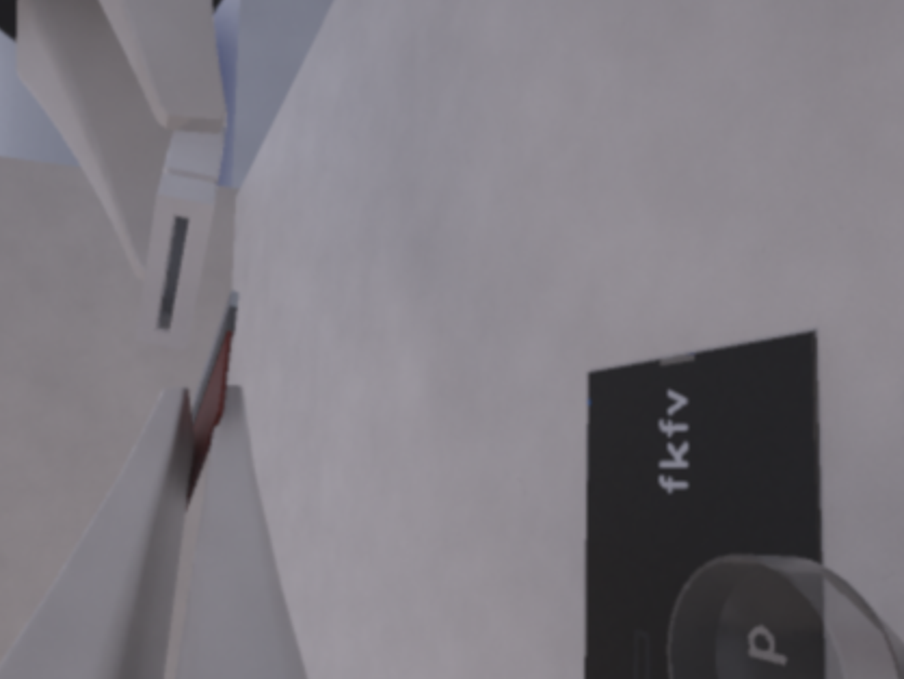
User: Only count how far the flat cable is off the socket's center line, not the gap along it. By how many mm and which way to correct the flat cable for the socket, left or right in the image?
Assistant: 6.8 mm left

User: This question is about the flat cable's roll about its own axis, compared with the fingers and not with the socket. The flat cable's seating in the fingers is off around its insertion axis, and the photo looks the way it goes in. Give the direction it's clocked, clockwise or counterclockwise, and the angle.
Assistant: clockwise, 22°

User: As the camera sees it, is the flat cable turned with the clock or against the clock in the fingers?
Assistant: with

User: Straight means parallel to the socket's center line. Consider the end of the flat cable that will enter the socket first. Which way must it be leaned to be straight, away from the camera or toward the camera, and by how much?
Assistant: Toward the camera, 8°

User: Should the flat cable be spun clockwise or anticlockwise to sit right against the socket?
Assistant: anticlockwise

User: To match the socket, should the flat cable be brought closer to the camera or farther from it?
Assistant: Closer

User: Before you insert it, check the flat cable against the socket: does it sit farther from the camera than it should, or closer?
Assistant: Farther
